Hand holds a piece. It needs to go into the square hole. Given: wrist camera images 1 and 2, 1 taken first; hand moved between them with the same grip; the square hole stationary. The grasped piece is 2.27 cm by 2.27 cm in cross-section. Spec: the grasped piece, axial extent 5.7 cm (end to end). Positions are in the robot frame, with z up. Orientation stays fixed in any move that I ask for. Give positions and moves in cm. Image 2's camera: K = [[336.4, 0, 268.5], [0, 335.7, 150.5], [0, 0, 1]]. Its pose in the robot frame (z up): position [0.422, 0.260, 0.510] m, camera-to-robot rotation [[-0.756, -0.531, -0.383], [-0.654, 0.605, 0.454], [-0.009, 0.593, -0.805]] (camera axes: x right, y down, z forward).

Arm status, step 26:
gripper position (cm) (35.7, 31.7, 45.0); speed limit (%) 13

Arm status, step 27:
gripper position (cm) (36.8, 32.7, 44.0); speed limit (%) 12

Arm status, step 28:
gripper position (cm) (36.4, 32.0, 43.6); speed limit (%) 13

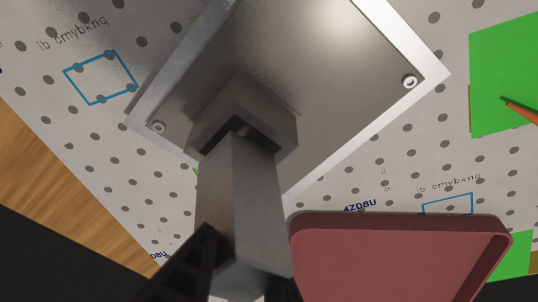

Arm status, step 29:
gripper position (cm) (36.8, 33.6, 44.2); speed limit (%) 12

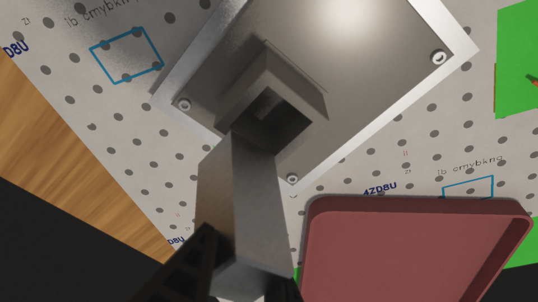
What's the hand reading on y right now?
33.6
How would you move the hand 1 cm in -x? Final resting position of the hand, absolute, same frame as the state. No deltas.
(35.8, 33.6, 44.2)
